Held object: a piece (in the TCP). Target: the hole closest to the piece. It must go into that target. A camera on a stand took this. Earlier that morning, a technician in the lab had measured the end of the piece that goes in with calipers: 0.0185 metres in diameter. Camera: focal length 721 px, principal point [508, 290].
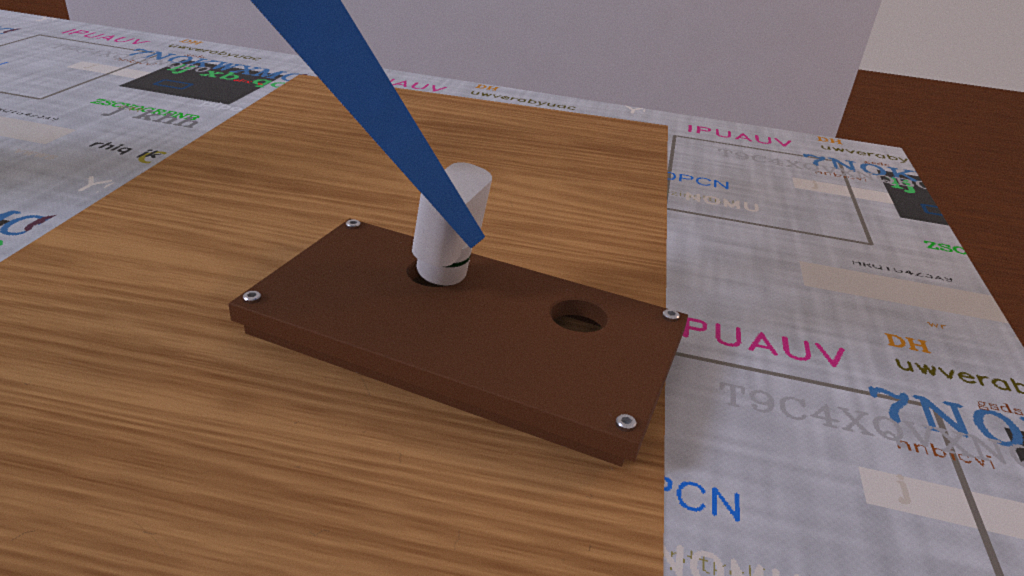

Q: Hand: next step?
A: Tilt the piece's back end 7.1° left and 5.2° farther from the camera, pivoting on its leading end. Shift the piece 2.1 mm left and 5.1 mm farther from the camera. Then push it straight in.
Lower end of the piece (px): [441, 270]
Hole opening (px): [435, 271]
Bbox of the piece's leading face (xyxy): [417, 256, 464, 285]
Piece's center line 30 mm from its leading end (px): [454, 200]
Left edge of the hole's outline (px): [408, 270]
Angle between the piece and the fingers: 40.8°
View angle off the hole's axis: 58.5°
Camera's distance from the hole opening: 27.2 cm
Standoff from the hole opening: 3.6 mm
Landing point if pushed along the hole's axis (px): [441, 278]
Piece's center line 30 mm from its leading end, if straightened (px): [443, 196]
